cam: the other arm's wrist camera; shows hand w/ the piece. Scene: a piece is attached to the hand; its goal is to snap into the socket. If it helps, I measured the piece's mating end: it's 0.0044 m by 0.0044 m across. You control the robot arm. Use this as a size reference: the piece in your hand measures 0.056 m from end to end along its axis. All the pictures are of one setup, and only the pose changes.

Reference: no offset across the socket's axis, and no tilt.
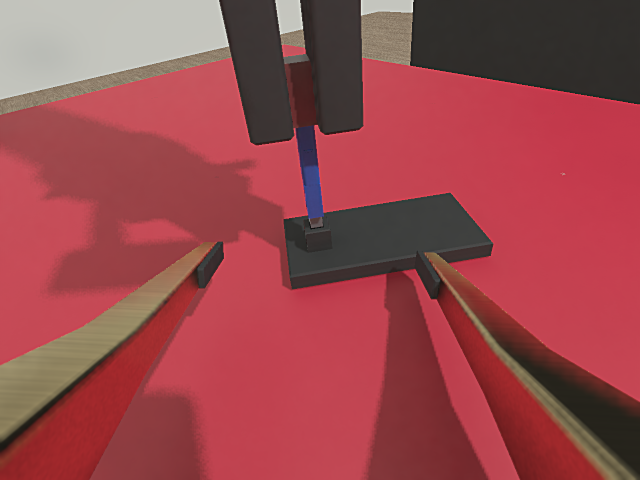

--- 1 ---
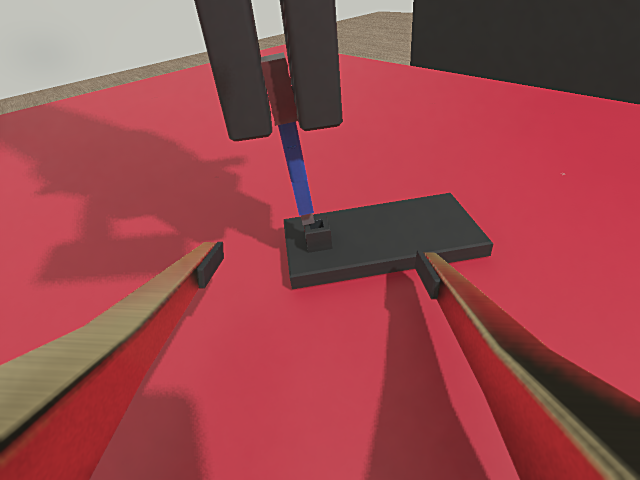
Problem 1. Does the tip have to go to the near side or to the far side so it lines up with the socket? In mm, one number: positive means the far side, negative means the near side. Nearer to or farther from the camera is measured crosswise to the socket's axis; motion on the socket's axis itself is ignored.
-1.6
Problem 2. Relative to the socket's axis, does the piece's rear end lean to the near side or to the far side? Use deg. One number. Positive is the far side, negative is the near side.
1.6
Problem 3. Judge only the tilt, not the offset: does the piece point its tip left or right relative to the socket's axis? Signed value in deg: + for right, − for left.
3.6

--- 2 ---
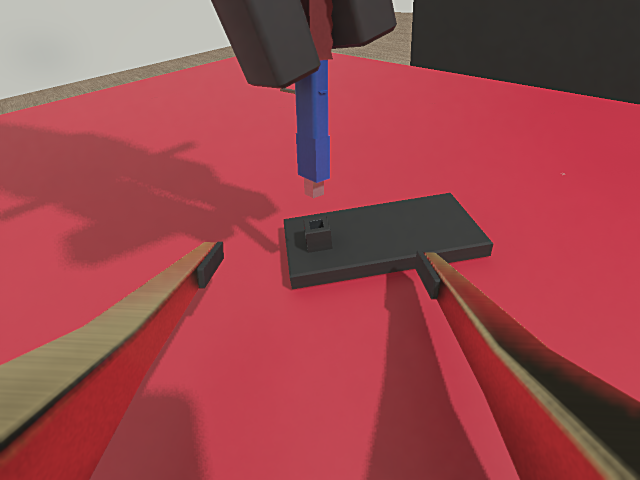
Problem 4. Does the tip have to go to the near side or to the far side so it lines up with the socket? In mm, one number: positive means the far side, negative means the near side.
9.7
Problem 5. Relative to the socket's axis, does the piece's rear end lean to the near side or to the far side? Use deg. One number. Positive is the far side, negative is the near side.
7.5
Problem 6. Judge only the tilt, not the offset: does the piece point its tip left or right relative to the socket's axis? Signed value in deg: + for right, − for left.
-4.9

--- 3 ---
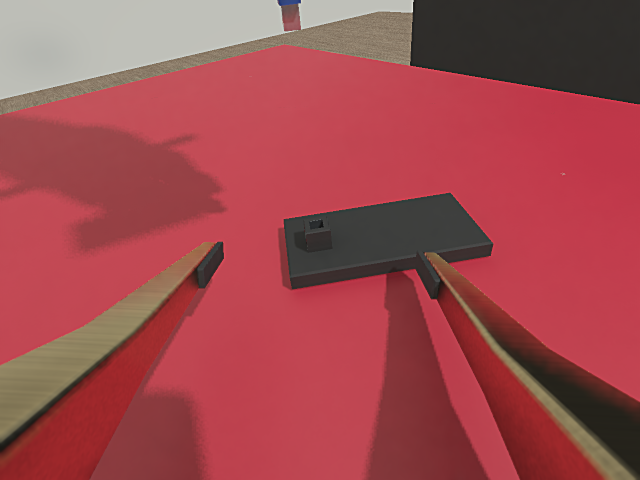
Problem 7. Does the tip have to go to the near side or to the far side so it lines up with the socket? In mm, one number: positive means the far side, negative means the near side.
-0.3
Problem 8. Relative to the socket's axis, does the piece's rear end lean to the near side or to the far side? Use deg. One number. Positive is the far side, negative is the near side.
0.1
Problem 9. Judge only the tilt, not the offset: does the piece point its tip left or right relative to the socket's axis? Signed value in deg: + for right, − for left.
-0.2

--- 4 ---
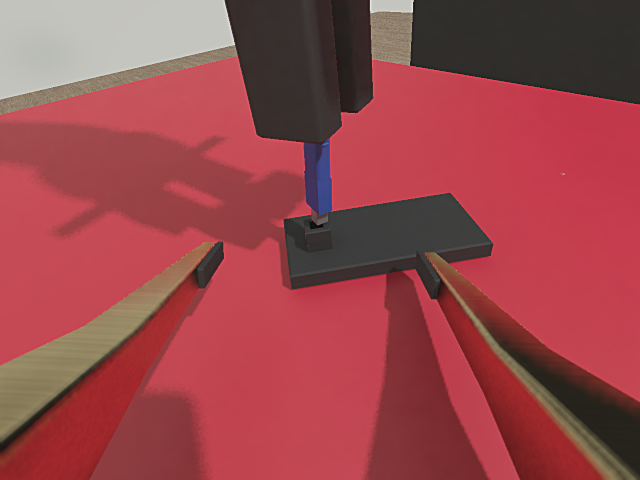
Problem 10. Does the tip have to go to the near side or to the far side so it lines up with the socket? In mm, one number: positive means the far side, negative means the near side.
-0.1
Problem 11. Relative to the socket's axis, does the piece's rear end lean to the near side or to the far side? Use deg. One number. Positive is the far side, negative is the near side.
0.2
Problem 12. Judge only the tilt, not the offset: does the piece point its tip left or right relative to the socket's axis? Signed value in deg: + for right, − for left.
-3.4

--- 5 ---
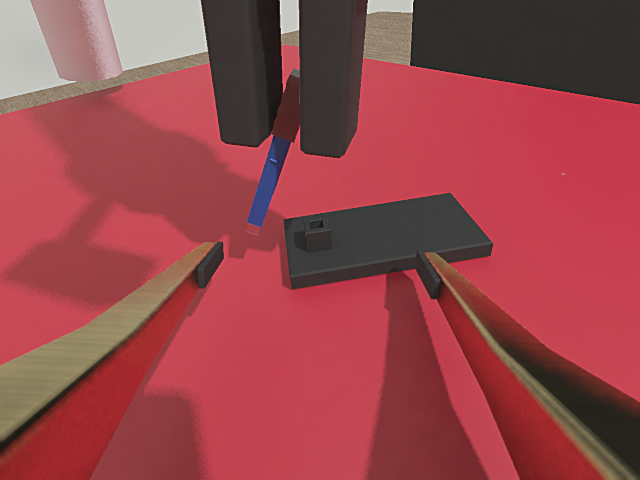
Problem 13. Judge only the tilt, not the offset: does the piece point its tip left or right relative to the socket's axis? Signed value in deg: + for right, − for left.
-25.8

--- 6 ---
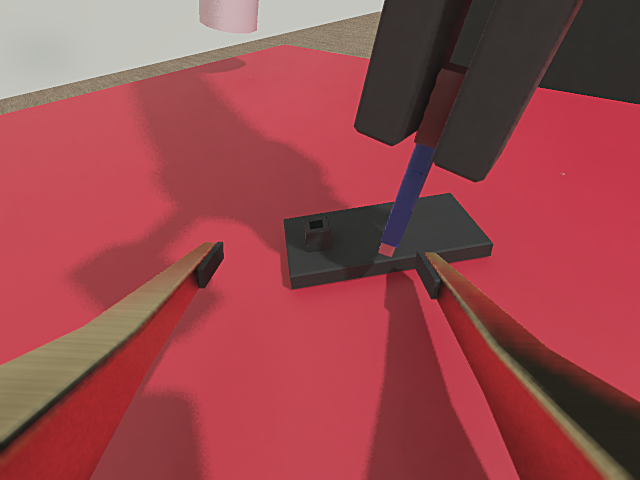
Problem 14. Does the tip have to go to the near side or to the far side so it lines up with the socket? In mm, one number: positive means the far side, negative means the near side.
18.3
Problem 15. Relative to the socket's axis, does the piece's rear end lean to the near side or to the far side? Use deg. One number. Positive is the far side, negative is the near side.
-1.1
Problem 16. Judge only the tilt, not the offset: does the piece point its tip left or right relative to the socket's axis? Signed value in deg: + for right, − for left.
-15.7

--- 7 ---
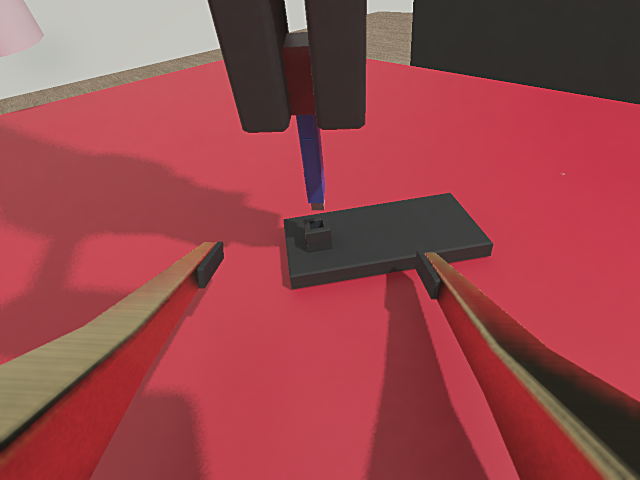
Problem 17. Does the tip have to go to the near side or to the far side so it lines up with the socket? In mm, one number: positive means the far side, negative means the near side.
-0.4
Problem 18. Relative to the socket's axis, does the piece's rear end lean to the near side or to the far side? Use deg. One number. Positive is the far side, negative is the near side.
-10.5
